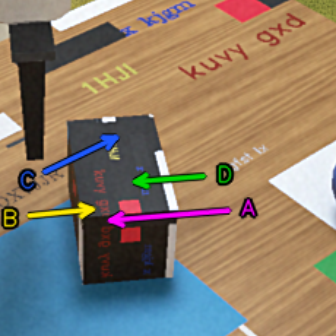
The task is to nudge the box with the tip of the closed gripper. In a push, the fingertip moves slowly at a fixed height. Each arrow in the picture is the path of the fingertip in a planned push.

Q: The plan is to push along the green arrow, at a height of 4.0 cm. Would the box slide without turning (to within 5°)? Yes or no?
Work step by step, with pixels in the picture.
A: The push goes from (203, 176) to (135, 181).
In the picture, it goes mostly left.
The center of mass is at (118, 197). Projected to the push's height, it's at (119, 182).
The push's line passes through the center of mass.
Pushing left, through the center of mass, slides it with almost no turn.
Answer: Yes
